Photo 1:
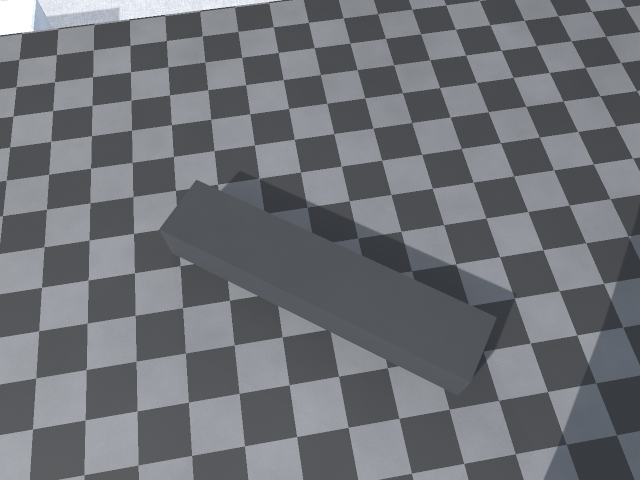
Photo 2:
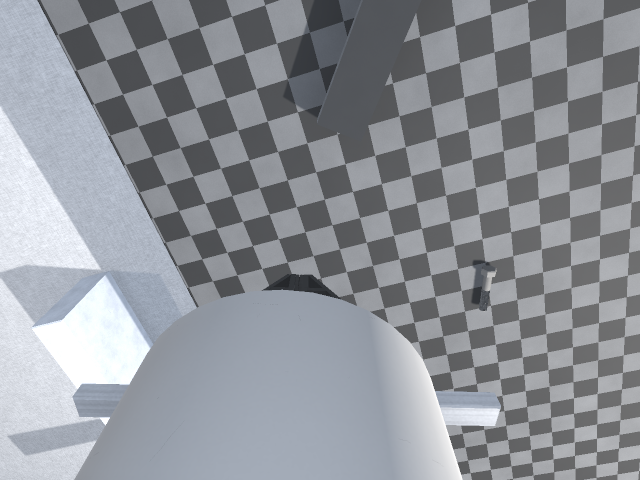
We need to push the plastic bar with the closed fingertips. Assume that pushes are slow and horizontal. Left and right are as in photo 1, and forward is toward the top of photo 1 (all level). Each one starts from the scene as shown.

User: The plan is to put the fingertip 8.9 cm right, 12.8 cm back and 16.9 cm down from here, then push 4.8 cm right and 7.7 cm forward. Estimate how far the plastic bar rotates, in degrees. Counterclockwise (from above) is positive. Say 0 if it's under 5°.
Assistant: 31

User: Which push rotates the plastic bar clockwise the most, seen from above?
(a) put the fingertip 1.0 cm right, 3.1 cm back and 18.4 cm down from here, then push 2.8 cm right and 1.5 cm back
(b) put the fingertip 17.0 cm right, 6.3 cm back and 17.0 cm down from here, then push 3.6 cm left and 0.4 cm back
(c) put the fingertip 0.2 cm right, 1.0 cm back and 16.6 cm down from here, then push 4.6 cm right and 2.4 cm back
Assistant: (b)

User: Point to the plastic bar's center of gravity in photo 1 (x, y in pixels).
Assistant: (320, 282)

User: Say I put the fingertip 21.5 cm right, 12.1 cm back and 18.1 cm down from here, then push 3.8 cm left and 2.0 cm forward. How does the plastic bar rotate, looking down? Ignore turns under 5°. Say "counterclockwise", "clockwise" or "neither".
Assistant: neither

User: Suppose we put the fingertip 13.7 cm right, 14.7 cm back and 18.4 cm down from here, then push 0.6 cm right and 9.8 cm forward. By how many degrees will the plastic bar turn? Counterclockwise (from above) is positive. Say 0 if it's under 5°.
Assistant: 39

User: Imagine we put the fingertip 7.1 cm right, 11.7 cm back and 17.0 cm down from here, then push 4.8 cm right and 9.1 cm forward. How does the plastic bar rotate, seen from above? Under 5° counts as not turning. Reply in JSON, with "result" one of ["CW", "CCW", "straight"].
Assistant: {"result": "CW"}
